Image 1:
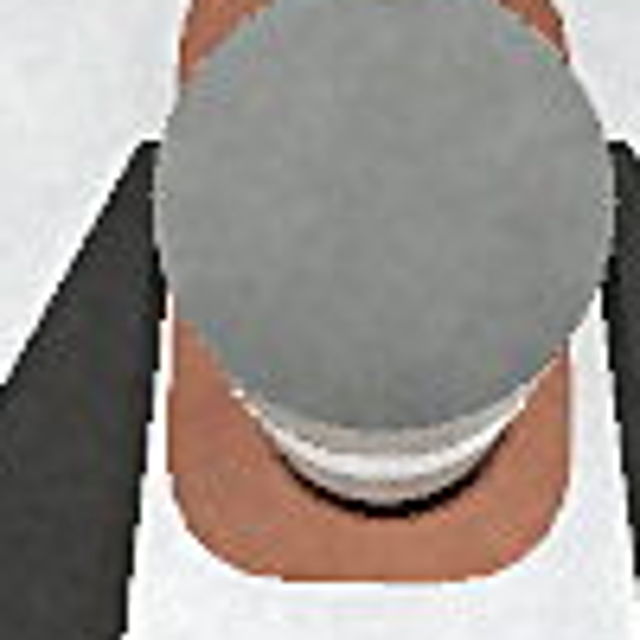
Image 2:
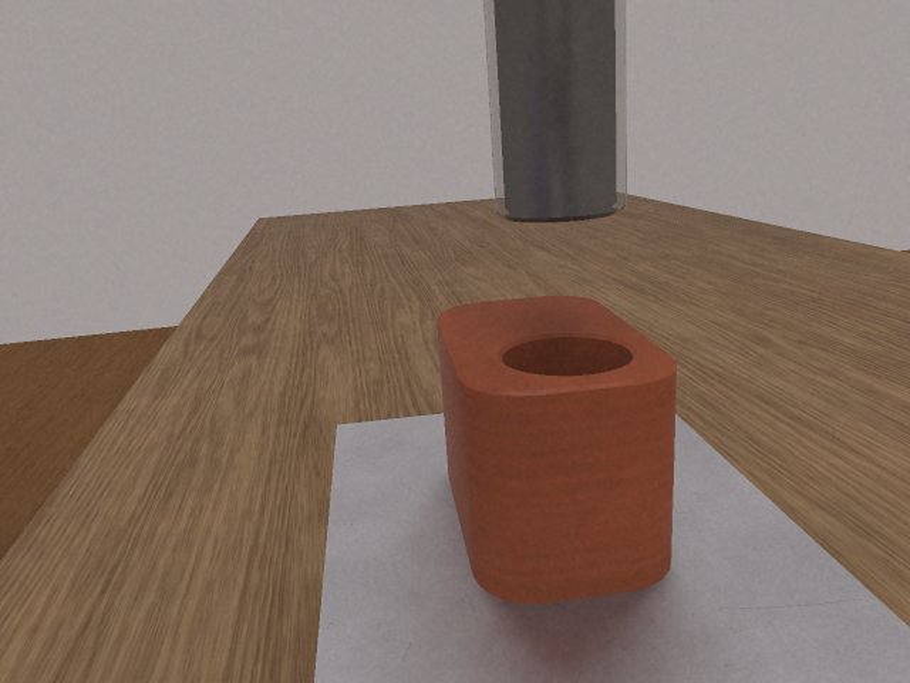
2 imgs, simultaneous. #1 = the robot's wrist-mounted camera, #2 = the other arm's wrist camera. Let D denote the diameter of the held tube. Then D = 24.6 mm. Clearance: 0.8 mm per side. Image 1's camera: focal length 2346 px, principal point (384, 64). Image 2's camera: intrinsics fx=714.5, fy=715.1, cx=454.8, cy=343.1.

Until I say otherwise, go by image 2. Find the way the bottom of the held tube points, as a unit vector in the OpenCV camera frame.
[0.08, 0.95, 0.30]
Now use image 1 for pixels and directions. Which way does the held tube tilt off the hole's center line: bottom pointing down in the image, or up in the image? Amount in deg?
0°
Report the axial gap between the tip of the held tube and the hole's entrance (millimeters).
27.9
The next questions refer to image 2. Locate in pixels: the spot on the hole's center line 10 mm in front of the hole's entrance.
(565, 304)
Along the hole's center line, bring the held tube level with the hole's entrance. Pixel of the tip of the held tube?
(563, 353)
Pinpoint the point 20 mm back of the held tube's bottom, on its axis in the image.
(557, 103)
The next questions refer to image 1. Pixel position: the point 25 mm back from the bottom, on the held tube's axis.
(383, 338)
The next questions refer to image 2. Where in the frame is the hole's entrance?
(566, 352)
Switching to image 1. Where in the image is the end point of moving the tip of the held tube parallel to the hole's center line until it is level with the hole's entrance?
(380, 392)
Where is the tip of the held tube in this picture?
(383, 367)
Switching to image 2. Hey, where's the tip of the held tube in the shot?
(560, 213)
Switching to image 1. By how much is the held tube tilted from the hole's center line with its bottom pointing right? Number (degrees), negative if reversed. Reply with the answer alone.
1
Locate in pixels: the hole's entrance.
(387, 390)
